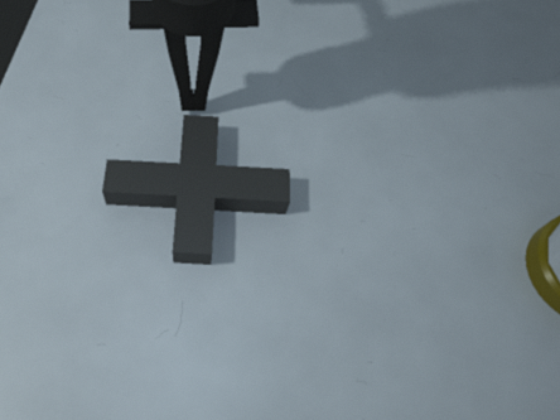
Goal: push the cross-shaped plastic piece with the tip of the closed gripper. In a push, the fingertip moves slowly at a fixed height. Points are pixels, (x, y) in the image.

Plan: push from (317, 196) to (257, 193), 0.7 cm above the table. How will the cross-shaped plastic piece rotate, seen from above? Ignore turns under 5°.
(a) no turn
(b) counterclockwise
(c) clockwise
a

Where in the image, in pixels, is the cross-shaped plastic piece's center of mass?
(196, 187)

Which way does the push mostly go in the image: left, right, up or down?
left
